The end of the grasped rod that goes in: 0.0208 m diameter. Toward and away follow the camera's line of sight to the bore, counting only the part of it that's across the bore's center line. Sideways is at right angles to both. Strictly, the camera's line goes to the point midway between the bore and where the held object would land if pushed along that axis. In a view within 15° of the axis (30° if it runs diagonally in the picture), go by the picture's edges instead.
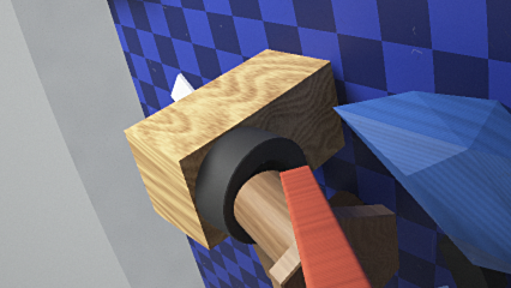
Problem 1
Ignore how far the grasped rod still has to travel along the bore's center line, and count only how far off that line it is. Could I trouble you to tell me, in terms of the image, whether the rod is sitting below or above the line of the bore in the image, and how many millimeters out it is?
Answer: Below, 2.6 mm
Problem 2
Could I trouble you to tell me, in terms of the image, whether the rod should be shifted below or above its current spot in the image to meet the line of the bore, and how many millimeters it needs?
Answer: Above, 2.6 mm
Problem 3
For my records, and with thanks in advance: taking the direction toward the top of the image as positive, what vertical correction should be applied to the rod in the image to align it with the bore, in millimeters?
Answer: +2.6 mm
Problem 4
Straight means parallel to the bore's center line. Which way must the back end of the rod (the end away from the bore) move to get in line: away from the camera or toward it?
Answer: Away from the camera
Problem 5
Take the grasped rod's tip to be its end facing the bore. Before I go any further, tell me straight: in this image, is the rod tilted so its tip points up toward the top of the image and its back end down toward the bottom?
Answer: Yes
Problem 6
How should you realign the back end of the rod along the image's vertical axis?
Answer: Tilt it up
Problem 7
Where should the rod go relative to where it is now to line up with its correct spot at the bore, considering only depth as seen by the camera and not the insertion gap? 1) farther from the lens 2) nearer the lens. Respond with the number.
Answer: 1
